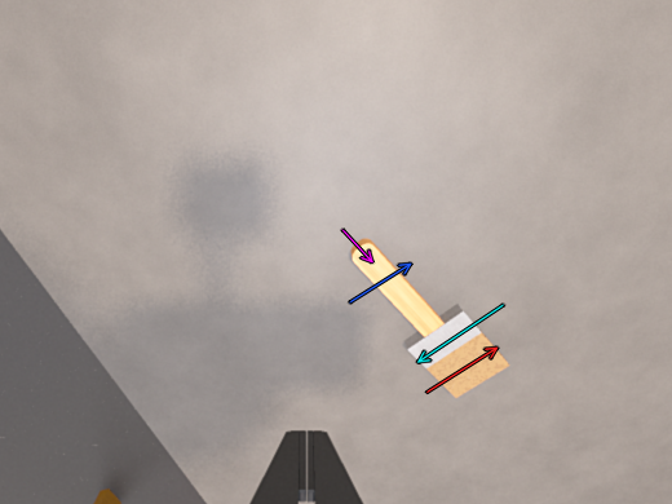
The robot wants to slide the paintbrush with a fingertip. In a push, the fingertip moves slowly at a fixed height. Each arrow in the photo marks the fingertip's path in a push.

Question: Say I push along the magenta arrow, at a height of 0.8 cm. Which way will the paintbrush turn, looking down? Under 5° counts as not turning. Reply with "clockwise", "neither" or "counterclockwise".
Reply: neither
